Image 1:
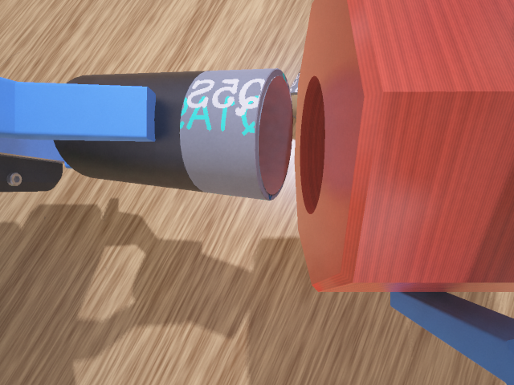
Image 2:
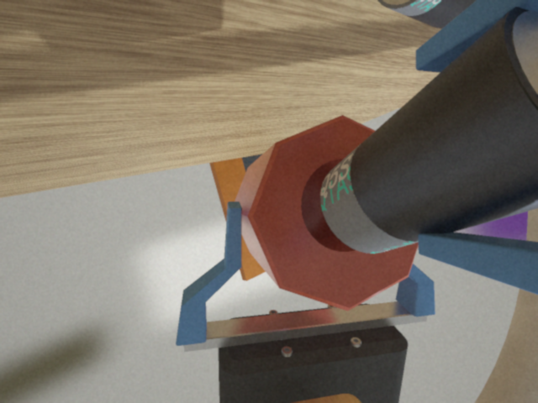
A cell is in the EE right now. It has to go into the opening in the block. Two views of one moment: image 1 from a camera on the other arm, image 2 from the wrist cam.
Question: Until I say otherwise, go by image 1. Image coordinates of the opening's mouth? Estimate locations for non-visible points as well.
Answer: [309, 147]

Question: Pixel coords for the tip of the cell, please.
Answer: [278, 137]

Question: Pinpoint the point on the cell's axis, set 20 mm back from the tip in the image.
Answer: [210, 134]

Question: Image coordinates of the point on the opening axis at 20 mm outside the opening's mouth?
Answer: [232, 147]

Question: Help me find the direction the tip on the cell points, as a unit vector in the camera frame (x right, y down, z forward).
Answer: [0.94, 0.11, -0.33]

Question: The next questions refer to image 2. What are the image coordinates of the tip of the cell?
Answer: [363, 205]

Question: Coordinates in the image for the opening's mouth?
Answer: [345, 205]

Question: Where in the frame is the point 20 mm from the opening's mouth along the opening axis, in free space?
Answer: [376, 205]

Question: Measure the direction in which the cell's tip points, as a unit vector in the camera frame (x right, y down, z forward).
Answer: [-0.29, 0.34, 0.89]

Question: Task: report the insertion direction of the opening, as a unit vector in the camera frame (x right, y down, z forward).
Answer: [-0.21, 0.01, 0.98]

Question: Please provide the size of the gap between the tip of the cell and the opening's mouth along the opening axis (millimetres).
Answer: 8.1

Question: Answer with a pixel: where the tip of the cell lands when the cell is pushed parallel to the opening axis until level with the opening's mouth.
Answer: [352, 205]

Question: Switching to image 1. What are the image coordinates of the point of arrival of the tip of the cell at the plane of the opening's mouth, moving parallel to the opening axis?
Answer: [309, 137]

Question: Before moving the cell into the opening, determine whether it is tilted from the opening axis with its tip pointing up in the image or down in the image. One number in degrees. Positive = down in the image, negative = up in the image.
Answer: 3

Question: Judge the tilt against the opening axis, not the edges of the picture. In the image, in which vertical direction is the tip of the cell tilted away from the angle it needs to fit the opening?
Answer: Down

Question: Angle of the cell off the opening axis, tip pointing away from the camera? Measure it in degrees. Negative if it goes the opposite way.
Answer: -20

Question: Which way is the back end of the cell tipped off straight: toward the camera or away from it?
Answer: The back end is tipped away from the camera.

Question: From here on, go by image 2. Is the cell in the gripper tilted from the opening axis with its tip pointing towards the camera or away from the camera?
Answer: Towards

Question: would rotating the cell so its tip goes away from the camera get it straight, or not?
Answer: yes
